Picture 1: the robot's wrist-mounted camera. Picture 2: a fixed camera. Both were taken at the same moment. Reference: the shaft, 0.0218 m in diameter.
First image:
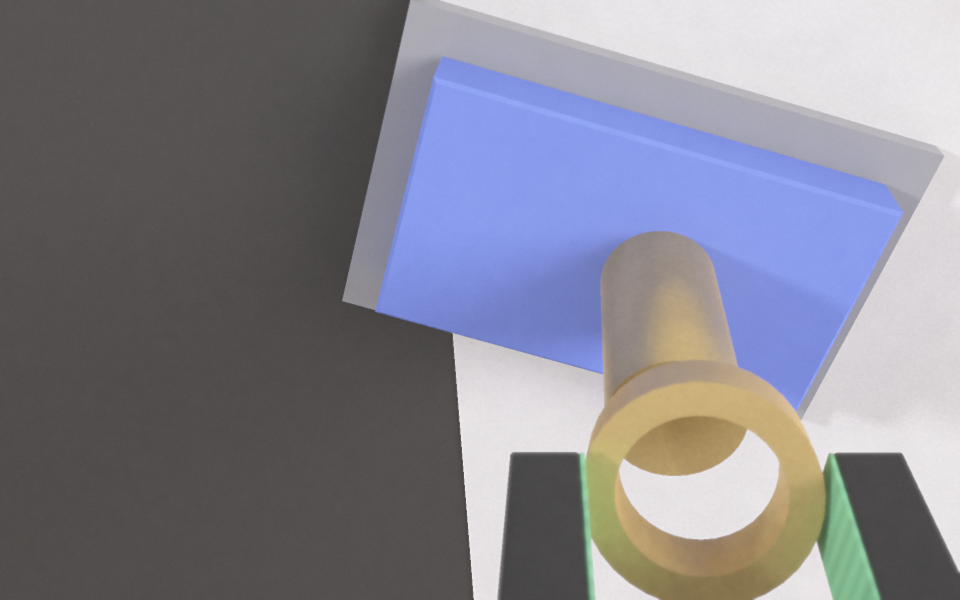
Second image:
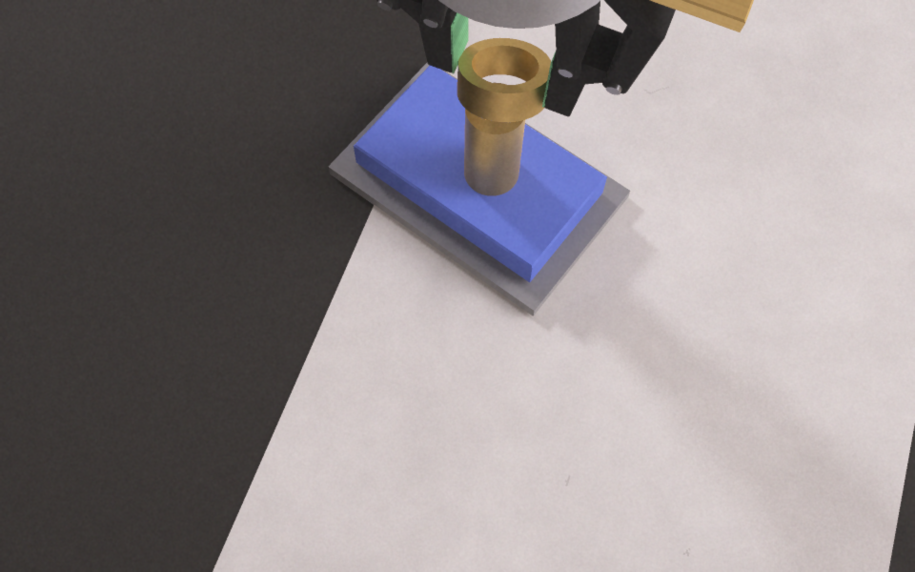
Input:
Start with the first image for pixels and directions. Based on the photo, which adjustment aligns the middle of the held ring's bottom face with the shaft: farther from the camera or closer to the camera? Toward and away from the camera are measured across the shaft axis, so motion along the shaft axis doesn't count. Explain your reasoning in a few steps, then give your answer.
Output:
The first image: leading end at (697, 465), shaft at (676, 420)
The second image: leading end at (502, 94), shaft at (495, 108)
Let g be the gap along the axis, d the offset away from the first image's camera, and s the offset to the right in the first image
s ≈ 2.1 mm
In the first image it looks 6.8 mm out along the axis: 0.6 g + 0.8 d - 0.01 s = 6.8
In the second image it looks 4.9 mm out along the axis: 0.56 g - 0.83 d - 0.09 s = 4.9
Solving: g = 10.3 mm, d = 0.8 mm
Final answer: closer
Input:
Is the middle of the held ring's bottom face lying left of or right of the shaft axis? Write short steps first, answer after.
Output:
Leading end at (697, 465), shaft at (676, 420)
Gap along the axis ≈ 10.4 mm
Pushed straight on, it lands at (690, 422)
Its miss has a component of 14.2 px right
Scale that way ≈ 6.63 px/mm
Offset = 14.2 / 6.63 = 2.1 mm
Final answer: right
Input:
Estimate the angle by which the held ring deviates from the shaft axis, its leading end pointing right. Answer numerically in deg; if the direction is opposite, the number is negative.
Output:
1
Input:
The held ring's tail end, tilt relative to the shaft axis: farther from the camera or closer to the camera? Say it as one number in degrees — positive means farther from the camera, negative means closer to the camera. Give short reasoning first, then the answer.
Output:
If it were straight, the held ring would be seen about 39° from end-on
It's seen about 20° from end-on
Its tail end leans 39 - 20 = 19° closer to the camera, so its leading end points farther from the camera
Final answer: -19
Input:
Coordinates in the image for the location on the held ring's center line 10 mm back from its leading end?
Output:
(700, 491)
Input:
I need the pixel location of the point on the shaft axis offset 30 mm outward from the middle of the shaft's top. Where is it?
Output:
(695, 561)
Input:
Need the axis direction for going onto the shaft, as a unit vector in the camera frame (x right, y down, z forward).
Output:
[0.09, -0.49, 0.87]
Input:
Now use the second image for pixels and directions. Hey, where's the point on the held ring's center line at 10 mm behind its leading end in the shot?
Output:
(504, 69)
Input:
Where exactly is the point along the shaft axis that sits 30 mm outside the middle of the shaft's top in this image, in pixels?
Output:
(499, 56)
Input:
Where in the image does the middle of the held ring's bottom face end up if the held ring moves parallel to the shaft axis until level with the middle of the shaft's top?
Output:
(501, 111)
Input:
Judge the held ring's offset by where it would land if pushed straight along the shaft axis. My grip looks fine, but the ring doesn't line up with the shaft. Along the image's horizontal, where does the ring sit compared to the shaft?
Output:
To the right of it.
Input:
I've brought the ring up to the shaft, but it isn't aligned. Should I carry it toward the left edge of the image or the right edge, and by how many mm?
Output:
The left edge, 2.0 mm
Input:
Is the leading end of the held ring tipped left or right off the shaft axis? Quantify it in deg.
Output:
0°
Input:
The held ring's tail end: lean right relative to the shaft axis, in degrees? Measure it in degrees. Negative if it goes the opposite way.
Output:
0
